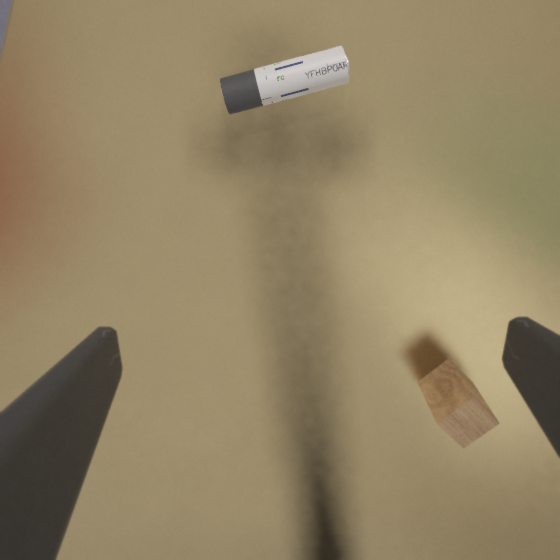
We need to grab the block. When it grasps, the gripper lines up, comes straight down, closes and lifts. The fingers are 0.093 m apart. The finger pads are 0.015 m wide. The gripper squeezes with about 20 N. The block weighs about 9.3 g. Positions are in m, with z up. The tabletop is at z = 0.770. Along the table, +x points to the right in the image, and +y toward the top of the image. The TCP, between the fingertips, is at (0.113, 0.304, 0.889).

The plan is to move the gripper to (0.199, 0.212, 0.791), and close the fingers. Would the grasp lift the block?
Yes
